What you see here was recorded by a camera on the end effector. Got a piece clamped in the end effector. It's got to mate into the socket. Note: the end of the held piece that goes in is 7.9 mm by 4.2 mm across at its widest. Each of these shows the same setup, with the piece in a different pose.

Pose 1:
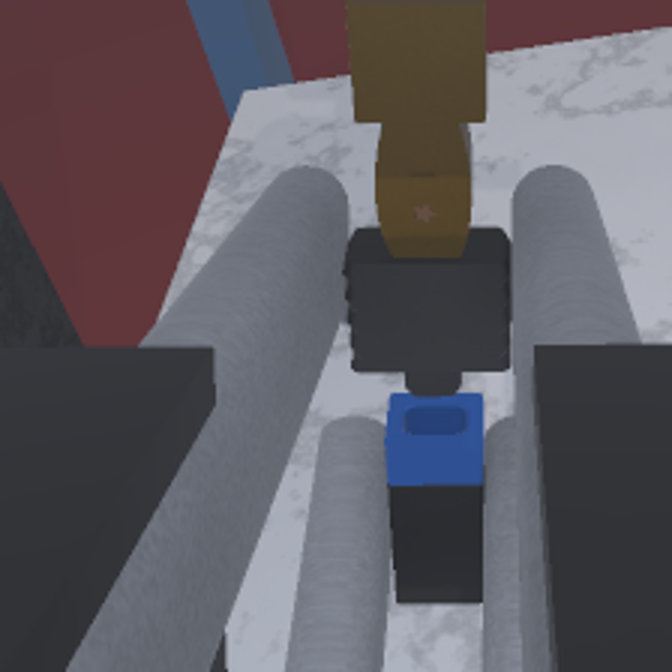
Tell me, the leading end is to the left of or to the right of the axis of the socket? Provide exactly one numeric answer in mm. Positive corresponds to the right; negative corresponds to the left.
0.0
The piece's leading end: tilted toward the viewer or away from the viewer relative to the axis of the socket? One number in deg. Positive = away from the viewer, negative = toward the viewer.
0
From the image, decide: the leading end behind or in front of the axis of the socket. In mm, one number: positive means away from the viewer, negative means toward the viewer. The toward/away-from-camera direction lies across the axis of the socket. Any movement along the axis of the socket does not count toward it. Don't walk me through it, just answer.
0.0
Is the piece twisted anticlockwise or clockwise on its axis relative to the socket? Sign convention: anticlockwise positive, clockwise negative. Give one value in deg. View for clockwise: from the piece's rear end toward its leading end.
0
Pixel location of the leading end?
(433, 387)
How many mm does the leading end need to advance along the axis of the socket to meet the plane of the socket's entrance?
6.0 mm

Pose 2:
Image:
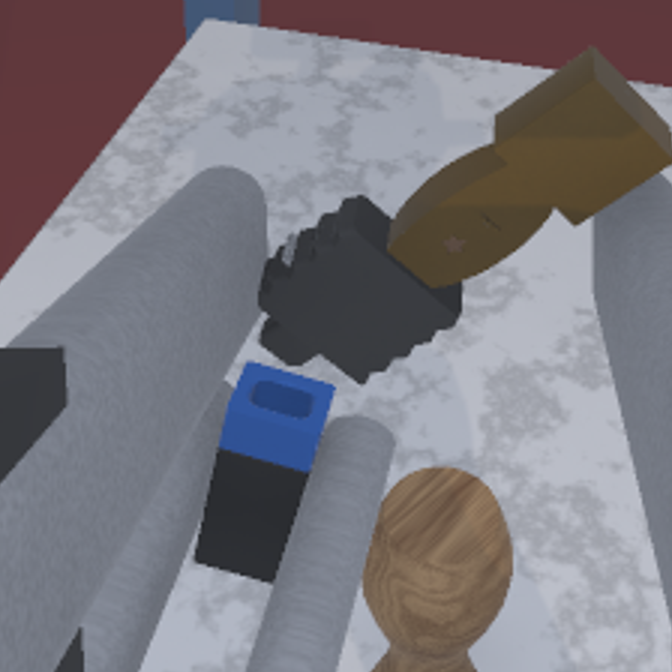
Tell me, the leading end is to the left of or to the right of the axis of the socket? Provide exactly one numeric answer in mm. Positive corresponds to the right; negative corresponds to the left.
-2.4
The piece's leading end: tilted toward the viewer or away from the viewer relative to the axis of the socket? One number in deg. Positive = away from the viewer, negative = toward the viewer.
1
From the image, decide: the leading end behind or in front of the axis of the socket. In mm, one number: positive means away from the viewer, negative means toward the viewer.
-2.9
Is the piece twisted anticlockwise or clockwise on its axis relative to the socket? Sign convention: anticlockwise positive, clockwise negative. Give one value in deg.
7
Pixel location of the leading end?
(277, 347)
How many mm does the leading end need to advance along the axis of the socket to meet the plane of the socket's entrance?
12.2 mm

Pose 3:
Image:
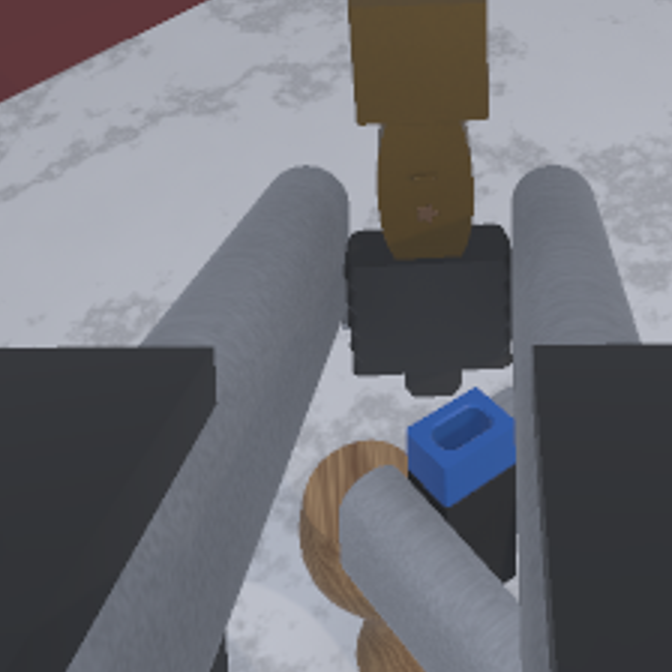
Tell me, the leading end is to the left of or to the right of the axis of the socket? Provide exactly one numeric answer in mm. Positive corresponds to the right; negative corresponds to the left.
-3.8
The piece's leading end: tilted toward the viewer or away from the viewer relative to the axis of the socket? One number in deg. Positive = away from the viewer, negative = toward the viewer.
0
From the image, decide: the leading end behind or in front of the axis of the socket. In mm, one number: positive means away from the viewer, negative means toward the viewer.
-3.8
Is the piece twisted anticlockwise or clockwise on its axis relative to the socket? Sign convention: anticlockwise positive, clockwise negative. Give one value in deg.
-36
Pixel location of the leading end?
(433, 387)
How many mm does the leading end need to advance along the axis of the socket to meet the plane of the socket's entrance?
11.9 mm

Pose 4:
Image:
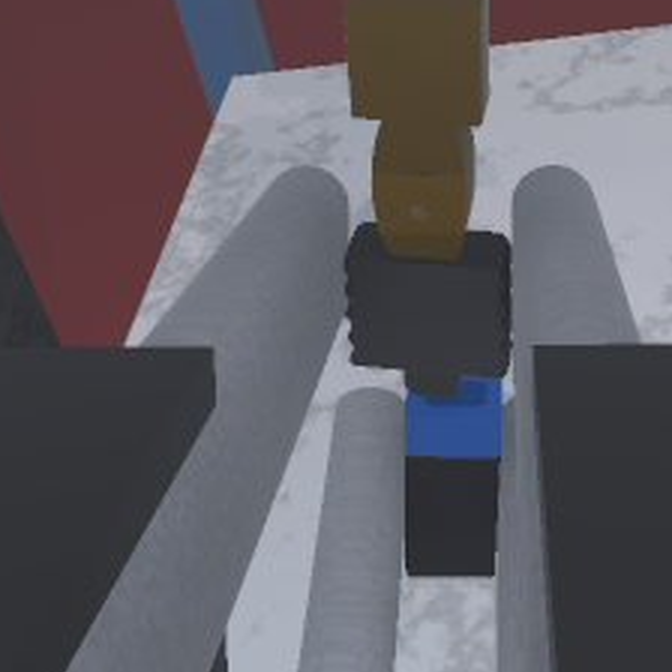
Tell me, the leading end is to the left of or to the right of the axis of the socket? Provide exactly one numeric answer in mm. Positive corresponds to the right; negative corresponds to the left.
-3.0
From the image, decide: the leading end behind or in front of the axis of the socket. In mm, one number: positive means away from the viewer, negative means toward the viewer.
-2.4
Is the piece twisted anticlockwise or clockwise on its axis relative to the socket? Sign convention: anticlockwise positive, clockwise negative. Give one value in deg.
-8
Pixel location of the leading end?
(433, 387)
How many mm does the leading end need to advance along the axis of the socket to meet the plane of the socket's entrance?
2.9 mm

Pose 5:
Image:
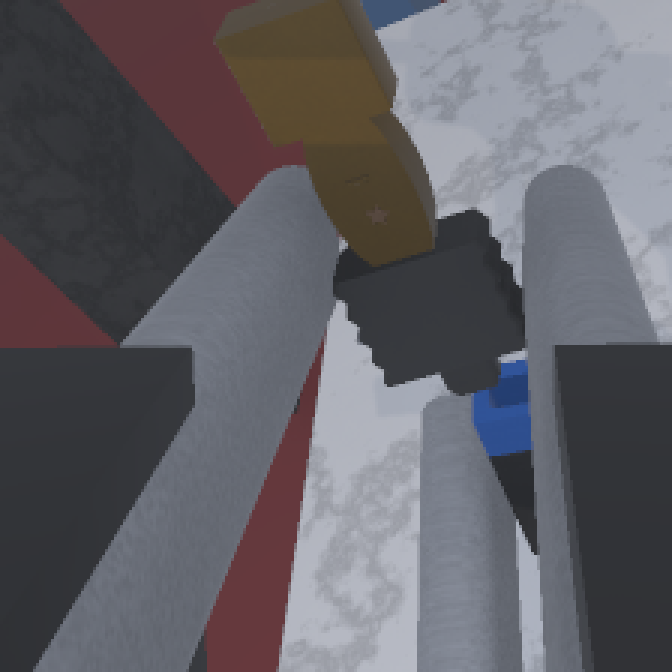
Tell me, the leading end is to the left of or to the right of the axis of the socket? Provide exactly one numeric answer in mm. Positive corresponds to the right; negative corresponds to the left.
-4.9
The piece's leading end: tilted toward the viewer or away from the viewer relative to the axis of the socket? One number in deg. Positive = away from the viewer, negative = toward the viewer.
-9
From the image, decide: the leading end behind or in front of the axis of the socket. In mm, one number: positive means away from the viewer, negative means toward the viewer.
-3.1
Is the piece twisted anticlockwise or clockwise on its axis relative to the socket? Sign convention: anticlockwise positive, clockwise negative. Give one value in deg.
0
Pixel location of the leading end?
(478, 383)
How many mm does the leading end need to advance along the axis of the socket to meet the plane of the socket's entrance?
7.8 mm

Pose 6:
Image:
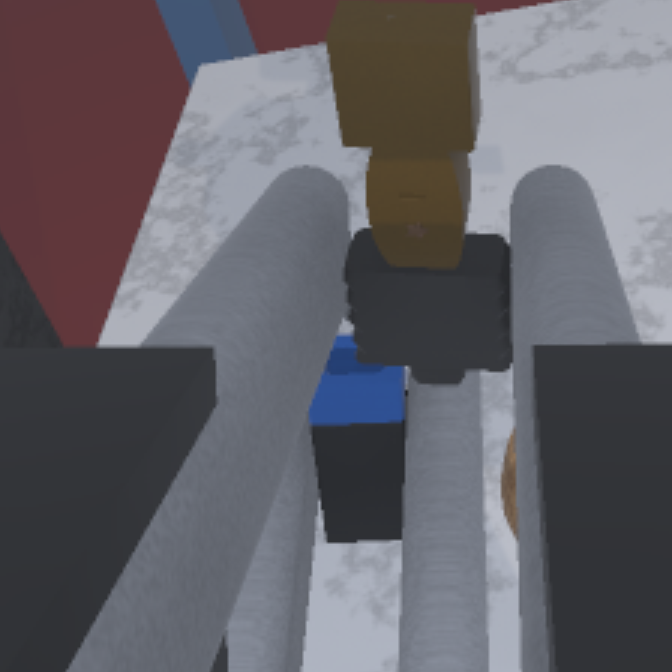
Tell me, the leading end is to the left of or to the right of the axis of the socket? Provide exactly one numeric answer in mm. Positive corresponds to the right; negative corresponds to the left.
11.9
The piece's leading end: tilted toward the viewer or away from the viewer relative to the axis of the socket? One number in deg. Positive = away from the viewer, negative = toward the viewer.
6
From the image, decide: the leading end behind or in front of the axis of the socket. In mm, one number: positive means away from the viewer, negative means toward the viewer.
-5.5
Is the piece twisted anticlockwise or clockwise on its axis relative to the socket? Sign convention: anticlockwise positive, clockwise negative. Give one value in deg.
-8
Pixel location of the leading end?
(439, 375)
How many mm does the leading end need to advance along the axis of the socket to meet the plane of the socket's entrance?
0.4 mm

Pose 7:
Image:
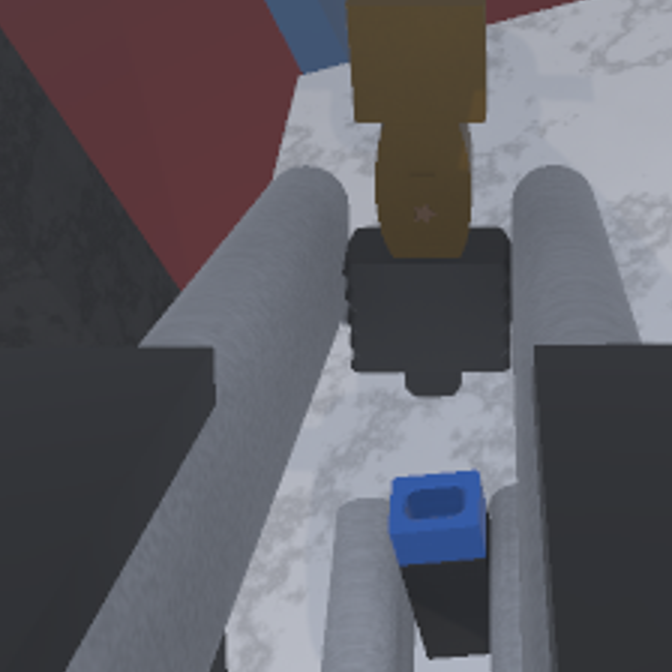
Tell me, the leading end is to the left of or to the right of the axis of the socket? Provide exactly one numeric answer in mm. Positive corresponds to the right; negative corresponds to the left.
4.0
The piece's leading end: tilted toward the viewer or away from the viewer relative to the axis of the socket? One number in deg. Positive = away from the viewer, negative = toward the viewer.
-2
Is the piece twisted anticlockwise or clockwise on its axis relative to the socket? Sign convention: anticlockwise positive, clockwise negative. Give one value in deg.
0
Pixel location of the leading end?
(433, 387)
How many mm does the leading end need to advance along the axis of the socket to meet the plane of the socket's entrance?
25.1 mm

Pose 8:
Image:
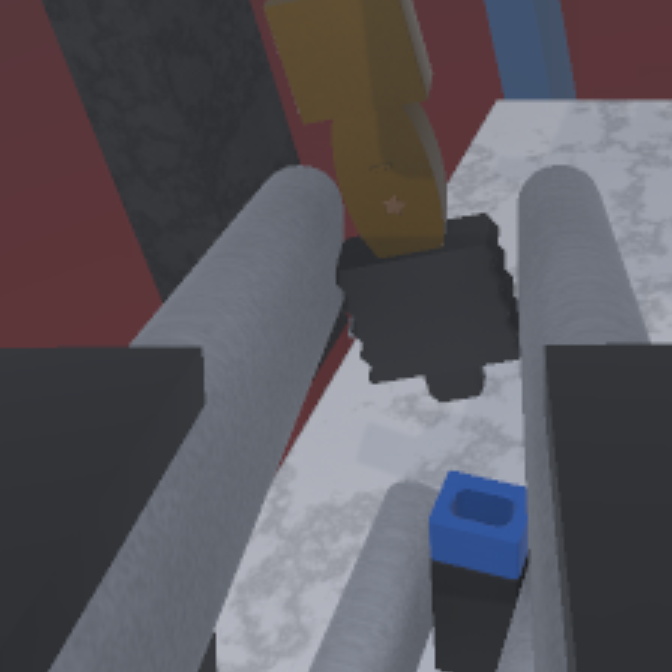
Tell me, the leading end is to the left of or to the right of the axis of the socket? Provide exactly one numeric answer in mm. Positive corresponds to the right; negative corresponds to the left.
-3.0
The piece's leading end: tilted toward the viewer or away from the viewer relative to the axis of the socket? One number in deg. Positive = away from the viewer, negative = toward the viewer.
-5
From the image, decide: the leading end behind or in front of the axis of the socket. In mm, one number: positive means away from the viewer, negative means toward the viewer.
1.6
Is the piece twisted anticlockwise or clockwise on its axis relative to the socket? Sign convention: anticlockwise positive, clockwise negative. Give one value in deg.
15
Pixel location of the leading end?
(460, 391)
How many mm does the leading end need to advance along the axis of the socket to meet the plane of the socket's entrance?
21.4 mm
